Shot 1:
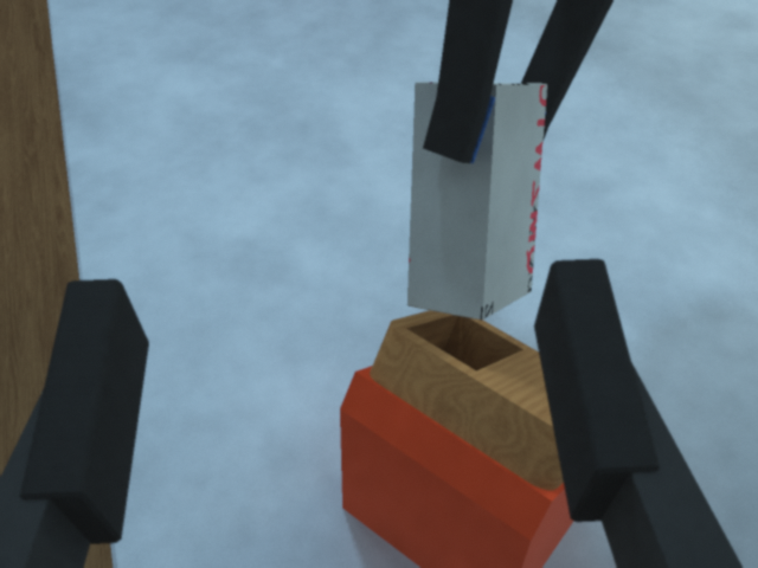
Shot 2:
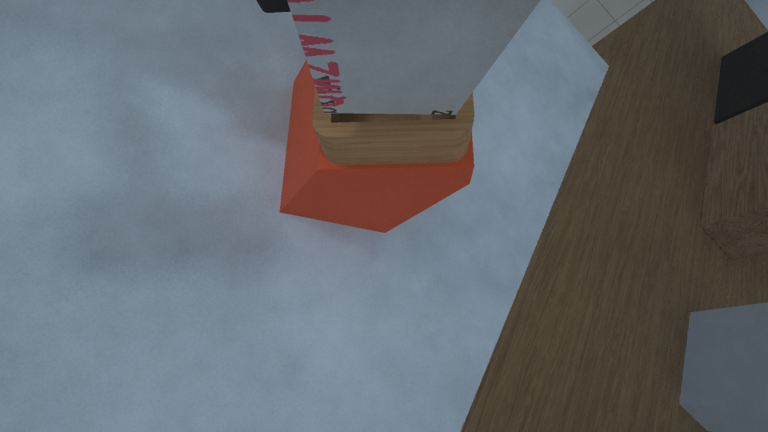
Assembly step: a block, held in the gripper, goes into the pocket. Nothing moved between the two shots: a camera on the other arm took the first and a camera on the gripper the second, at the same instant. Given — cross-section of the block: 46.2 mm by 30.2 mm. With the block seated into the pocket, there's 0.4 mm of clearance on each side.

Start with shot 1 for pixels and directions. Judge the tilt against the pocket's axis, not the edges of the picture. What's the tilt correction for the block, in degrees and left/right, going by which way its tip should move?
20° left
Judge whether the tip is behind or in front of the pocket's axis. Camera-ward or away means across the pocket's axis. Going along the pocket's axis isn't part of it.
Behind
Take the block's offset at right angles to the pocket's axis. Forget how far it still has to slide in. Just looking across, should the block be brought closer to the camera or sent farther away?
closer
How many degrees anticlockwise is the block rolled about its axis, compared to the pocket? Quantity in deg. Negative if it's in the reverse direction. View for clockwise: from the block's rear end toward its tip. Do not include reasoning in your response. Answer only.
0
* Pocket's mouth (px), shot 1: (467, 339)
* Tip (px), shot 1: (471, 299)
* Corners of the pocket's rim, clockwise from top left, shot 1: (405, 328), (460, 312), (524, 349), (476, 371)
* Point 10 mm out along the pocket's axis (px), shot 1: (477, 316)
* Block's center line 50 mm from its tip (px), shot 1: (478, 167)
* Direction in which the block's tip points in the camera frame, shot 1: [-0.02, 0.97, 0.25]
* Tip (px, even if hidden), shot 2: (390, 71)
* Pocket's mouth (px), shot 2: (392, 86)
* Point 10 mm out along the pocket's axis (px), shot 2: (391, 69)
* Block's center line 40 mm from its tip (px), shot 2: (399, 13)
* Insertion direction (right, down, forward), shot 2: [0.07, 0.37, 0.93]
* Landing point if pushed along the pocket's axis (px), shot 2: (392, 98)
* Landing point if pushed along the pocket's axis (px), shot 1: (456, 332)
